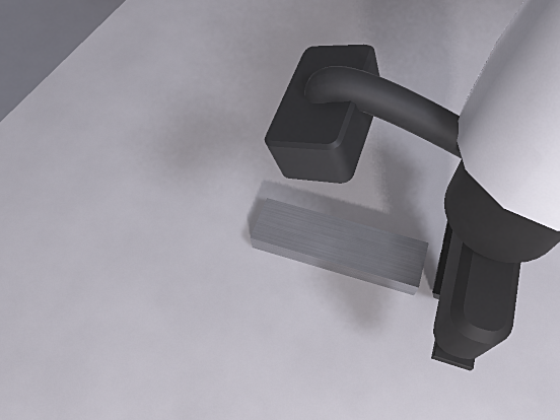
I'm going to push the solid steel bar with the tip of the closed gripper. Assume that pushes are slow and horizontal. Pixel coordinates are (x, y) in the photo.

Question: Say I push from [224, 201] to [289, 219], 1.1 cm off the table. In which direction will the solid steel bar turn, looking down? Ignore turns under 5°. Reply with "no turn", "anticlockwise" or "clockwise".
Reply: no turn
